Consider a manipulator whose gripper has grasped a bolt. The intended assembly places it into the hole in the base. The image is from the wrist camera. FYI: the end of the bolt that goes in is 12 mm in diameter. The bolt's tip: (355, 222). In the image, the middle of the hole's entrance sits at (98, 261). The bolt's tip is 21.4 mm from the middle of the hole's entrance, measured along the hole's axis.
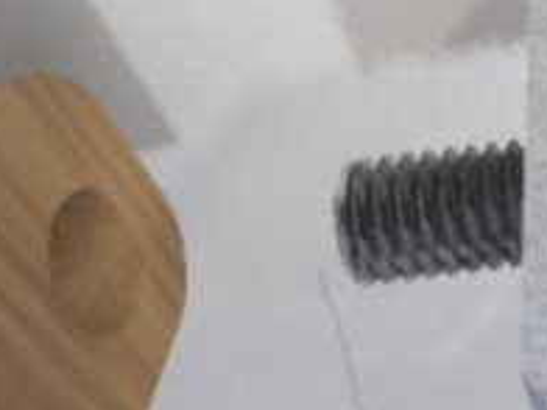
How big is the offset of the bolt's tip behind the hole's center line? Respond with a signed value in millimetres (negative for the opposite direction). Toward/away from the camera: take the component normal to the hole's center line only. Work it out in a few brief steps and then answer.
Leading end at (355, 222), hole at (98, 261)
Gap along the axis ≈ 21.4 mm
Pushed straight in, it lands at (131, 260)
Its miss has a component of 31.9 px away from the viewer
Scale that way ≈ 6.9 px/mm
Offset = 31.9 / 6.9 = 4.6 mm
=> 4.6
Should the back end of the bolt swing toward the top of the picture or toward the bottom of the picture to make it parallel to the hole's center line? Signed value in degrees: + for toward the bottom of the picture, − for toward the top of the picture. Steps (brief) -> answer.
Leading end at (355, 222)
10 mm back along its center line: (464, 209)
If it were straight, that would be at (462, 204)
The difference has a component of 5.1 px toward the bottom of the picture
At about 11.11 px/mm, that's 5.1 / 11.11 = 0.5 mm
Its back end leans asin(0.5 / 10) = 3° that way, so its leading end points toward the top of the picture
=> -3
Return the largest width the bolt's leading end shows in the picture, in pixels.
127
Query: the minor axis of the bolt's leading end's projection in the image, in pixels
41
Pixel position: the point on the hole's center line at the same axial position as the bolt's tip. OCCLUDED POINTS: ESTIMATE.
(335, 221)
